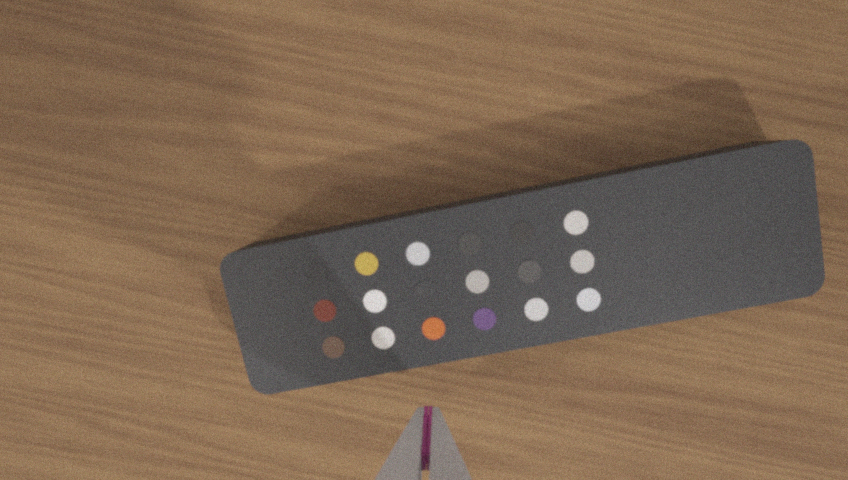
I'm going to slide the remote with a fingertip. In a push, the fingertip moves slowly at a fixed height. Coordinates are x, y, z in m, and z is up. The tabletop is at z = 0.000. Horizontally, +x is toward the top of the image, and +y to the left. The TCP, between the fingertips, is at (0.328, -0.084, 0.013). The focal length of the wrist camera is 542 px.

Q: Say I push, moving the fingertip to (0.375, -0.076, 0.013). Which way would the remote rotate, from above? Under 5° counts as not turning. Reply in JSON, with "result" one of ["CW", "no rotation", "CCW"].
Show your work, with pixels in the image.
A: The push goes from (428, 412) to (404, 271).
In the image, it goes mostly up.
The center of mass is at (512, 267).
The push's line passes left of the center of mass.
Pushing up, left of the center of mass, turns it clockwise.
Answer: {"result": "CW"}
